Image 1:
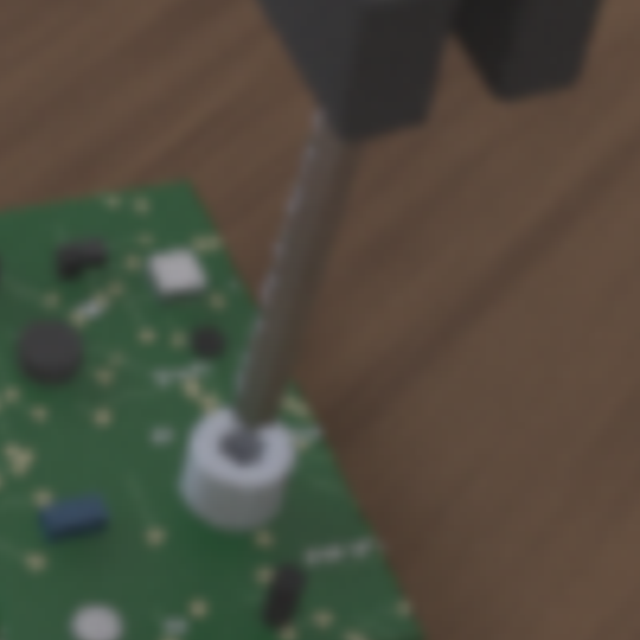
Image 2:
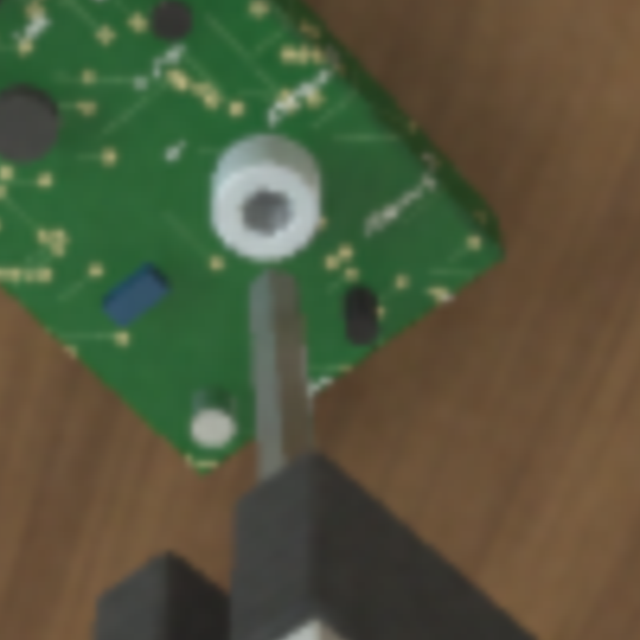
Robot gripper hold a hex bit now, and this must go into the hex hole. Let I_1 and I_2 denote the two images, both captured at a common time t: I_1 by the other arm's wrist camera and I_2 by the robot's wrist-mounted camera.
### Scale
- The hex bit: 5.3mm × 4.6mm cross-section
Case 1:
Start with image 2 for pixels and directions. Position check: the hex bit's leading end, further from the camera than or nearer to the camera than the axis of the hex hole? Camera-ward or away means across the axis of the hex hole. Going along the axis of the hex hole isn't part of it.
Further

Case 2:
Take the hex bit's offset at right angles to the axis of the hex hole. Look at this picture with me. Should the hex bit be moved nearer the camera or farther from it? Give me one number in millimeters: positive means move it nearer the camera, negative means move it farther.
+3.7 mm

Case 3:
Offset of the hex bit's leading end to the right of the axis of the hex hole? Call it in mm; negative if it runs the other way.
0.6

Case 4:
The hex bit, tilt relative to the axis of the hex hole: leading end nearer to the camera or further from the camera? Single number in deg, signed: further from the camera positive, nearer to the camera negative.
2

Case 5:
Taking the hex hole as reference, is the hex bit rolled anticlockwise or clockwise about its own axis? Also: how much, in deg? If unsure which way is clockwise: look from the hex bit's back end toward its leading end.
Can't tell exactly from this view: somewhere between 13 deg clockwise and 19 deg anticlockwise. A closer look or another angle would help.

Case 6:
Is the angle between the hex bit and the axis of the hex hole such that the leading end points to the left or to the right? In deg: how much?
2 deg left

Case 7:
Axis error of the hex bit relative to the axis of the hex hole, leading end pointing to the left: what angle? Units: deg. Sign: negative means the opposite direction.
2
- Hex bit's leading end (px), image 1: (253, 415)
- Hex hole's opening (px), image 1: (243, 445)
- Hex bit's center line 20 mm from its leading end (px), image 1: (296, 278)
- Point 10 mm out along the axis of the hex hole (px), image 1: (260, 383)
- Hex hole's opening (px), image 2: (267, 214)
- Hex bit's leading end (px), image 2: (274, 290)
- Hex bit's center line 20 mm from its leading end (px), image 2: (282, 393)
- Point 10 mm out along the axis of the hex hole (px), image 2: (267, 260)
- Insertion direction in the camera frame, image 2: [-0.03, -0.64, 0.77]
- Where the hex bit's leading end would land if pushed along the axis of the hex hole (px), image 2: (273, 246)
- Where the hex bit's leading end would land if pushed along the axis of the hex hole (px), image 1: (238, 472)
